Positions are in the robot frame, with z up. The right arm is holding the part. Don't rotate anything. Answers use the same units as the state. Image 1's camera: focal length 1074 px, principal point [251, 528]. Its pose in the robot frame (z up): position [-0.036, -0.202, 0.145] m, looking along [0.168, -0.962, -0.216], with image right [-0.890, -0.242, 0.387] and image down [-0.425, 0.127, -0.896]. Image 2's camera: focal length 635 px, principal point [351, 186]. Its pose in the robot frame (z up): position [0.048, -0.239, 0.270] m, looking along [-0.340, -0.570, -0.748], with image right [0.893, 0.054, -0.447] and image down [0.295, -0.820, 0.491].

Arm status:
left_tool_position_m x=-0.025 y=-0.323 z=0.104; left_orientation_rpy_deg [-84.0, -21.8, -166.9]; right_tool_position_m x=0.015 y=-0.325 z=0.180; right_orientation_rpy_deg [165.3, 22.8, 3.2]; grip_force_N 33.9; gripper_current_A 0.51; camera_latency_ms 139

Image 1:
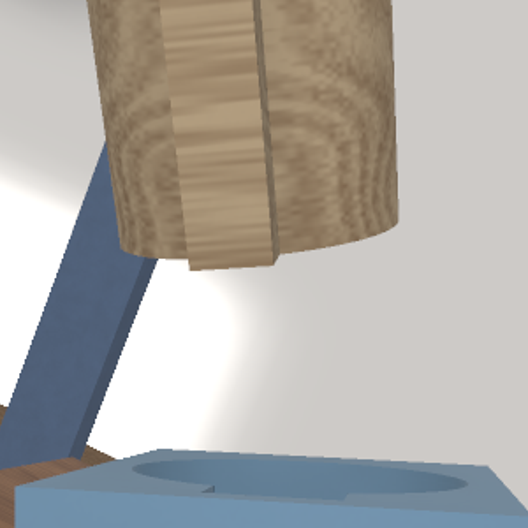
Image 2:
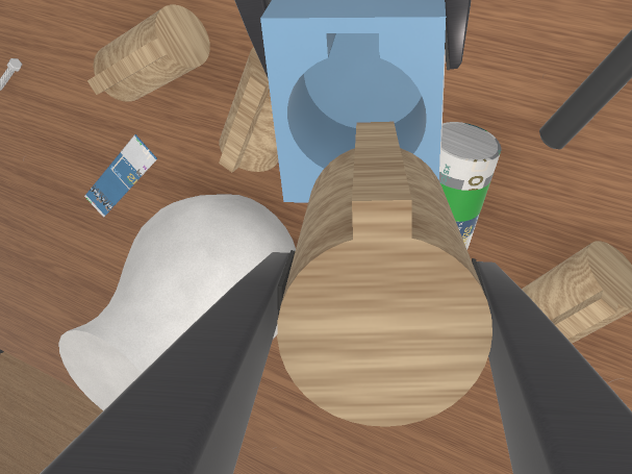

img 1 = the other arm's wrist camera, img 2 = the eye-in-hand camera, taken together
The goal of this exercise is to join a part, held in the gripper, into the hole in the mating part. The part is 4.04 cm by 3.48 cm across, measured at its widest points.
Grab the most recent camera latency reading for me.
139 ms
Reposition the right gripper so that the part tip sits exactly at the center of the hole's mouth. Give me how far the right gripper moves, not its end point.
x=-0.018 y=0.010 z=-0.024
